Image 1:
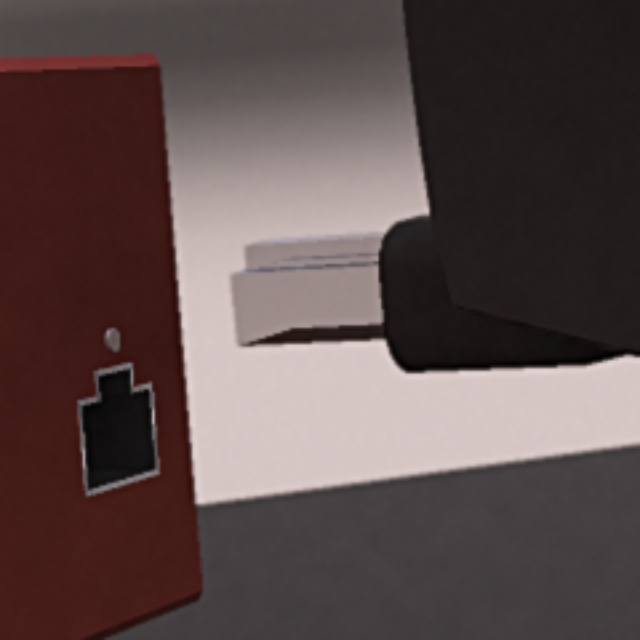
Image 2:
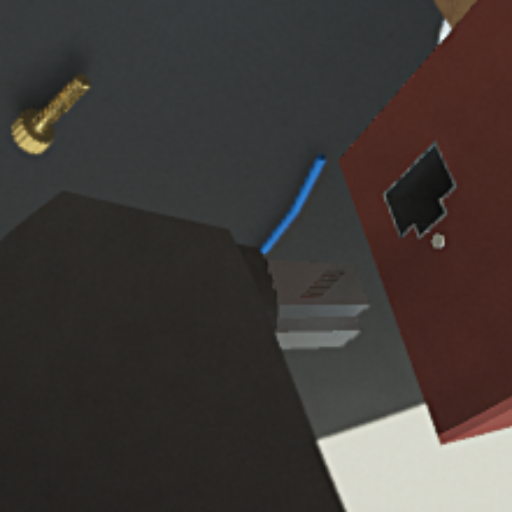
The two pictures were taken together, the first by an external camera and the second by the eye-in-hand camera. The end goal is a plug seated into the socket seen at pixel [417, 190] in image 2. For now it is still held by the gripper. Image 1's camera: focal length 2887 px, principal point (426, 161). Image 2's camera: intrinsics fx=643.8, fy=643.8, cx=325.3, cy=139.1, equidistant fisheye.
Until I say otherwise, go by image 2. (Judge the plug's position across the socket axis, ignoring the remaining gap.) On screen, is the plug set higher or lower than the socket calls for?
lower
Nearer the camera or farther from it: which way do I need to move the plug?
Nearer the camera.
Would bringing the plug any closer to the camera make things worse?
No
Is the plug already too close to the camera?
No
